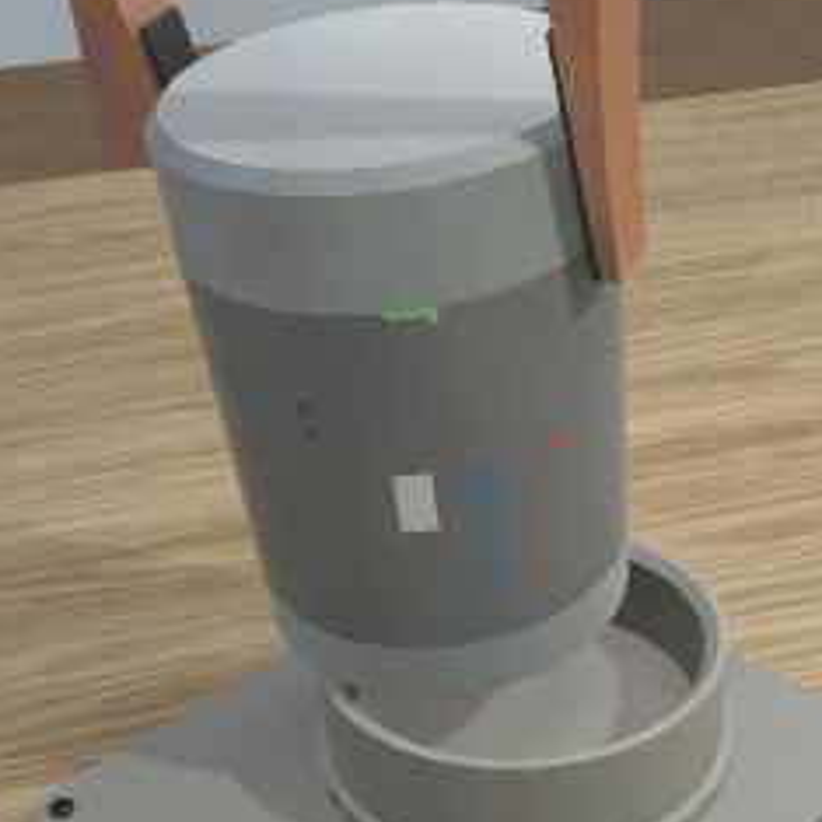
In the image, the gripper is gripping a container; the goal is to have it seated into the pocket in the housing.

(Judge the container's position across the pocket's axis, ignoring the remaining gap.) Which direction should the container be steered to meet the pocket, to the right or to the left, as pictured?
It should be steered to the right.
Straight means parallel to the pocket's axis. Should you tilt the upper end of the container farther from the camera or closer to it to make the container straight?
farther
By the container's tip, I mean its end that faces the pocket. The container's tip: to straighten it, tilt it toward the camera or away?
Toward, by 5°.
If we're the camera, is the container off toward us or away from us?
away from us
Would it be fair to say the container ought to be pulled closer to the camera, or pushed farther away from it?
pulled
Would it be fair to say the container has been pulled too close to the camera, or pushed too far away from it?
pushed
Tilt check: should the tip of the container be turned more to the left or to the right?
left
